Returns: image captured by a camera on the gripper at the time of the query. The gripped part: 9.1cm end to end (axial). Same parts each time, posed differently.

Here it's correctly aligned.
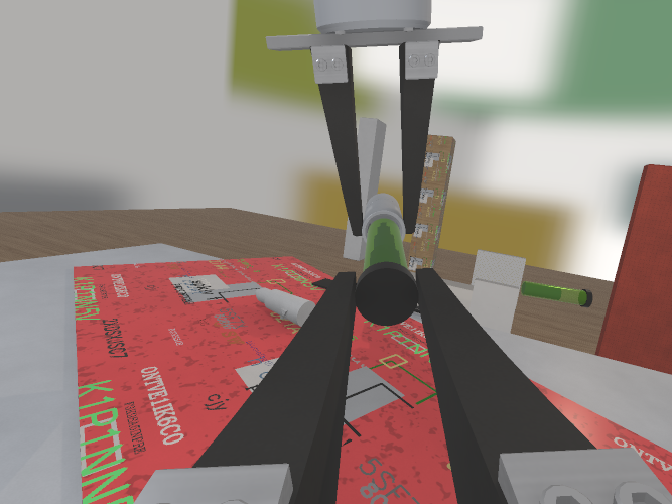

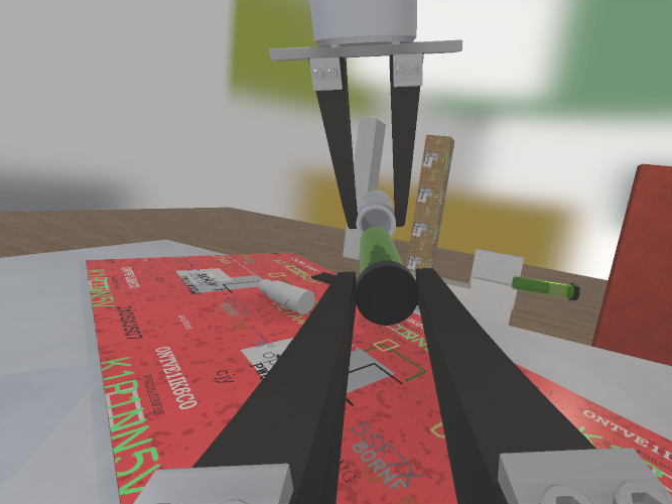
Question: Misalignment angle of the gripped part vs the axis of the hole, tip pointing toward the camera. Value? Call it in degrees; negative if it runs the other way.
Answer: -4
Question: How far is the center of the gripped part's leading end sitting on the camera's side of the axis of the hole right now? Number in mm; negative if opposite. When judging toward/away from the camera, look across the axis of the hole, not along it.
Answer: -4.7
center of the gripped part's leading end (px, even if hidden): [375, 242]
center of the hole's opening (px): [376, 224]

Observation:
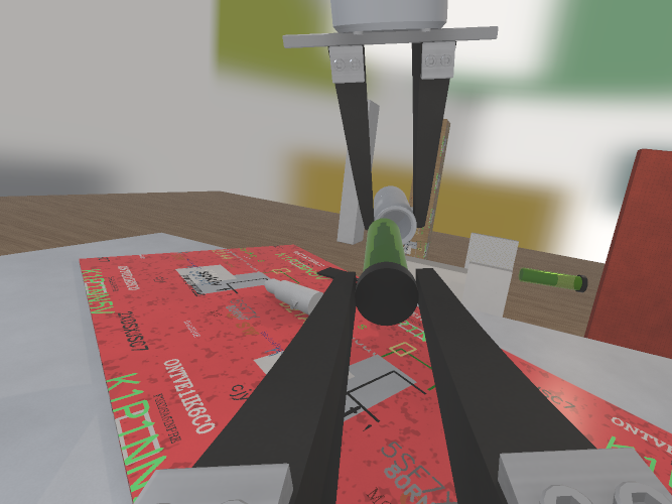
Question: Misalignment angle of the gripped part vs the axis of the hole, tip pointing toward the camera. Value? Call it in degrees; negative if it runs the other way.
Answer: -3
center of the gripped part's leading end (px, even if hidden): [383, 233]
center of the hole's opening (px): [395, 226]

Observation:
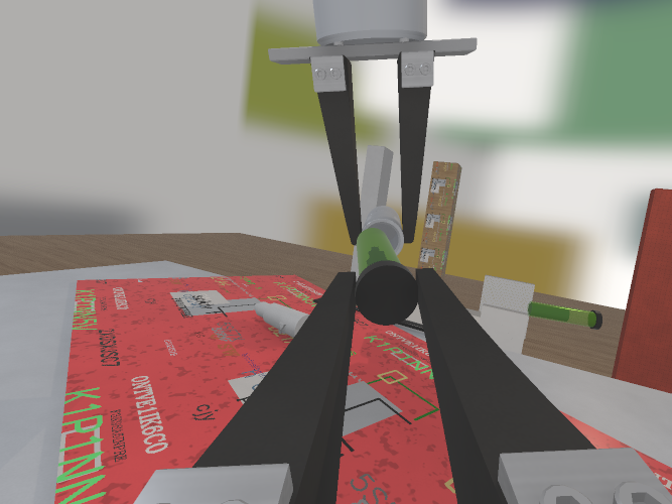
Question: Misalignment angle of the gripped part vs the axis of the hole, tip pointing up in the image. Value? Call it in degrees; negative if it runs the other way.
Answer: 0
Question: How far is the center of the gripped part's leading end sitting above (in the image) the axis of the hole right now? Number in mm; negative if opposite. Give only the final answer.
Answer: -1.7
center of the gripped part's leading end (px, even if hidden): [372, 243]
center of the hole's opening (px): [381, 240]

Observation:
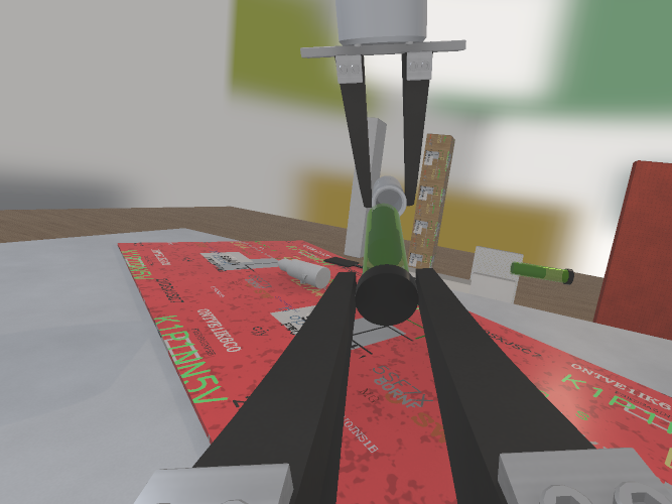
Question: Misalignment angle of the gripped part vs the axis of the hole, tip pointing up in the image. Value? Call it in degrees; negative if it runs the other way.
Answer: 7
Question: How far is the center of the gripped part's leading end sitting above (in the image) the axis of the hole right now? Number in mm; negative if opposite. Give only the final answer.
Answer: 2.6
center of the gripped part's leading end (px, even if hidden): [383, 218]
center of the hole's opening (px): [389, 203]

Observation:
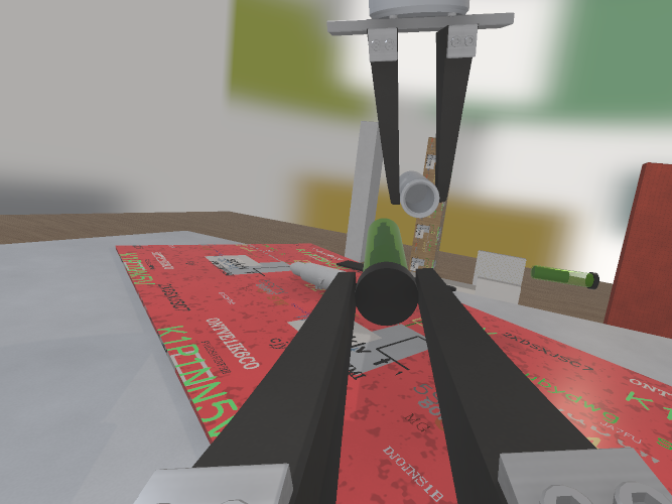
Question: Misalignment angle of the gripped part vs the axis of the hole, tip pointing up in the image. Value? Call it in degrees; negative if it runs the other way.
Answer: 1
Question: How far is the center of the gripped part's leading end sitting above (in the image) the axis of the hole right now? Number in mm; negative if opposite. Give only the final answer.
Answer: -16.8
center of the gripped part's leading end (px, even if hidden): [383, 233]
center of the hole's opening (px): [420, 198]

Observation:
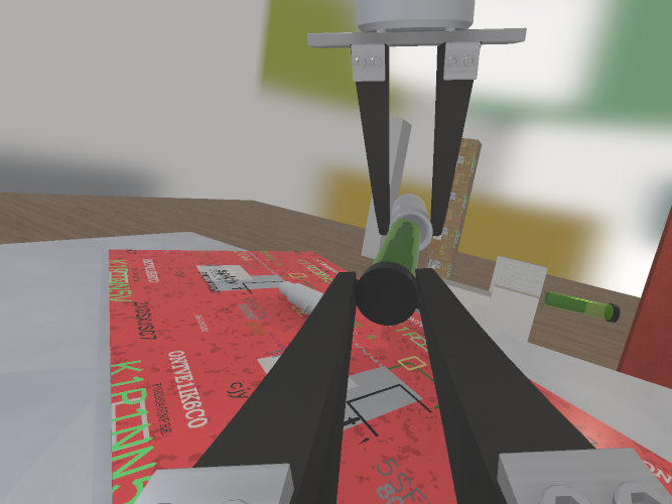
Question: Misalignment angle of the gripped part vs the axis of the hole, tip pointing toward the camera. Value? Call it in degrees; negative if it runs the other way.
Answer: 0
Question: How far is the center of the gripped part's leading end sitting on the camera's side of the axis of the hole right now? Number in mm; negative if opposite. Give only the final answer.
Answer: 0.3
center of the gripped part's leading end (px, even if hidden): [405, 234]
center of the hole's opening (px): [410, 232]
